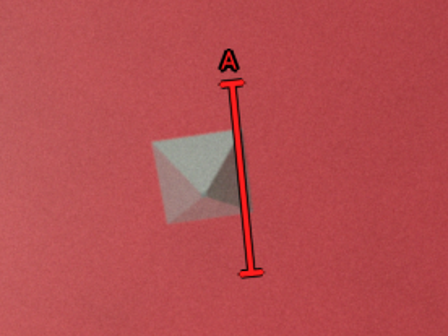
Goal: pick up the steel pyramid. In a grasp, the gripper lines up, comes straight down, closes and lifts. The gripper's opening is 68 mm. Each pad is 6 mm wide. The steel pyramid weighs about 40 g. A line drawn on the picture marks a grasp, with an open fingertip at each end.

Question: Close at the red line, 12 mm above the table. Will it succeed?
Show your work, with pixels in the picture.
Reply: Open fingertips: (231, 83) and (251, 273)
Way in: clear.
Between the pads: nothing. They close 5 mm short of it.
Answer: No.
